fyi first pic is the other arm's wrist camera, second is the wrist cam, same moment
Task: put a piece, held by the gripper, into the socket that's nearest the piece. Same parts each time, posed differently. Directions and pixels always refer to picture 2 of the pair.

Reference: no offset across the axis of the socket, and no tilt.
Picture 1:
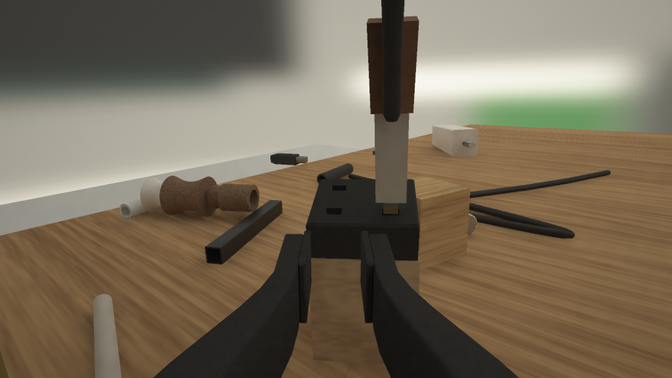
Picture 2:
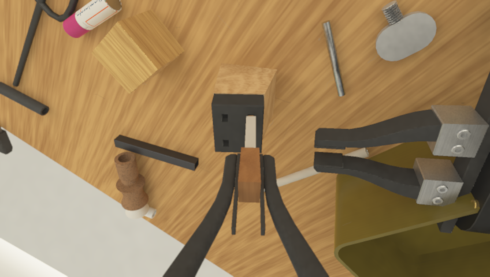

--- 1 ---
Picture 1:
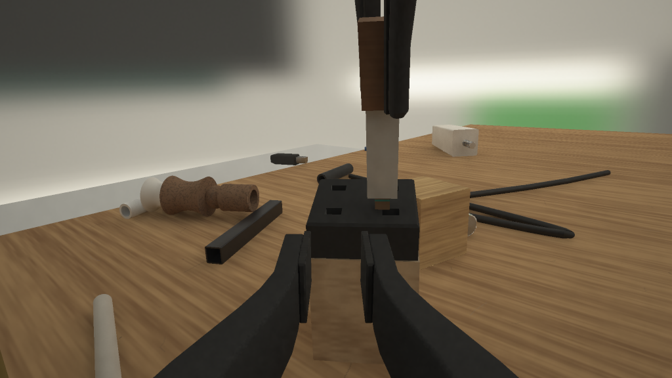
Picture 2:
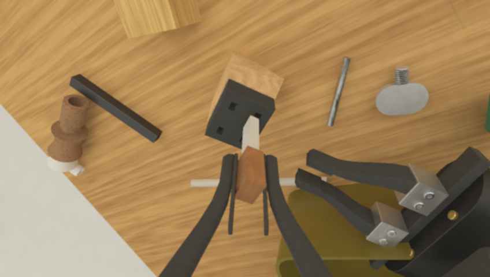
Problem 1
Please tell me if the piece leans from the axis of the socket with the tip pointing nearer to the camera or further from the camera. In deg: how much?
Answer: 0°
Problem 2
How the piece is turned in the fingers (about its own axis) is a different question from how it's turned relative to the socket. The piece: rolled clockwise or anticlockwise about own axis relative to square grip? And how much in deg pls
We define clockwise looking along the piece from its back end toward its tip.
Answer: 25° clockwise
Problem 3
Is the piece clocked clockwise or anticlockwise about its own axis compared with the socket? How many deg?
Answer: 0°
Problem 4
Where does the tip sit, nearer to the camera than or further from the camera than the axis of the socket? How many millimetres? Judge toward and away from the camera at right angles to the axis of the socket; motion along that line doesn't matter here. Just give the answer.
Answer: 1.3 mm further
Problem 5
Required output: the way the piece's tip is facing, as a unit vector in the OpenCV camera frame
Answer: [0.03, -0.59, 0.80]
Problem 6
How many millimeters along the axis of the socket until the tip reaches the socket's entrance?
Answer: 0.2 mm
